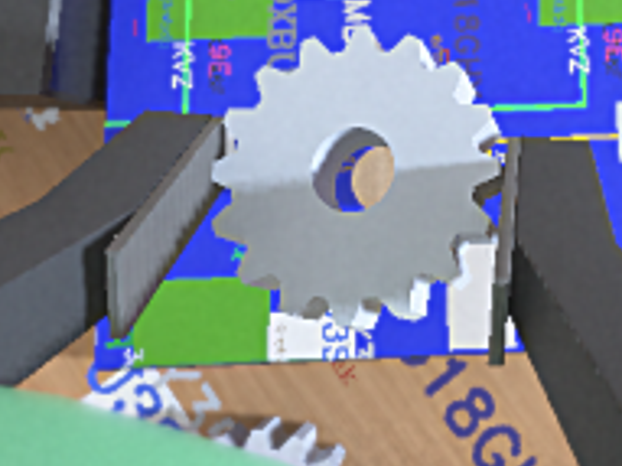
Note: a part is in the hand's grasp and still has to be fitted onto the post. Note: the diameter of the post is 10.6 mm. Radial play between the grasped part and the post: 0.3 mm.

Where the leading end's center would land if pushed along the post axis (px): (385, 185)
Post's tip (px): (385, 179)
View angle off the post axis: 7°
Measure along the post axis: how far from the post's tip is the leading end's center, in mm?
Hard to tell when looking along the axis: probably 12 to 29 mm. A look from the side would settle it.
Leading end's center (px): (373, 184)
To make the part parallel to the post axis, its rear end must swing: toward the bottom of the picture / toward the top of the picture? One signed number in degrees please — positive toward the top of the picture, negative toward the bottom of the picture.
-9
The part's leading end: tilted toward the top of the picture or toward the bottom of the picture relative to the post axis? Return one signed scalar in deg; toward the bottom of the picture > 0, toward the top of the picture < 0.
9
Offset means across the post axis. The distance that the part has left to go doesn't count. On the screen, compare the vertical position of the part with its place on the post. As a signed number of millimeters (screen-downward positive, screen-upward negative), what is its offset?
+0.9 mm
